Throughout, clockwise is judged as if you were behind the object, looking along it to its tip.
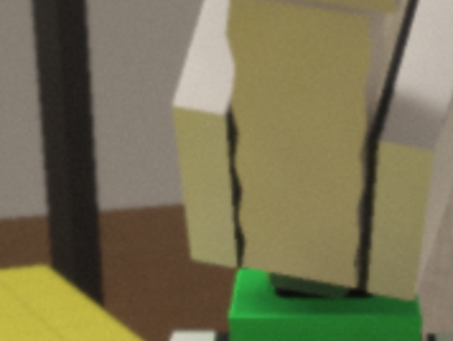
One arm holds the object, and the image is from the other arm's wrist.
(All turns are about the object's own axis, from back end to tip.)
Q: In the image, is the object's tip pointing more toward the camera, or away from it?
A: away
